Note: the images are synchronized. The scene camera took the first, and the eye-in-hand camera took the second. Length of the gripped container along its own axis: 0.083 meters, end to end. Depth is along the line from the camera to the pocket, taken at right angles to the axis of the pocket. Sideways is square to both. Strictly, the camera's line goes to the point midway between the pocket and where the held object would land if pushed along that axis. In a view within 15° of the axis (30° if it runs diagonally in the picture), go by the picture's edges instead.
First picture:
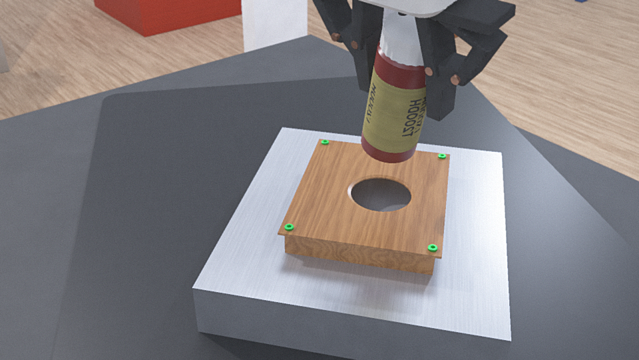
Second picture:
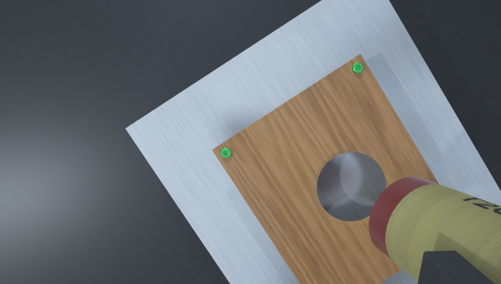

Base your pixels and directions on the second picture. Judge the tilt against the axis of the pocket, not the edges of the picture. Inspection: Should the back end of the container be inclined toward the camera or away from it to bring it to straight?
The back end should be inclined 15.0° toward the camera.
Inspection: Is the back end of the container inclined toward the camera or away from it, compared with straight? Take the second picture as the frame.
The back end is inclined 15.0° away from the camera.
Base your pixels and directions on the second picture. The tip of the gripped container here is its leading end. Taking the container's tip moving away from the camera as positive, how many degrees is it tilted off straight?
-15.0°
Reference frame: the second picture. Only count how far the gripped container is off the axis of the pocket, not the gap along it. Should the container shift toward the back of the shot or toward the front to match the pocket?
Toward the front
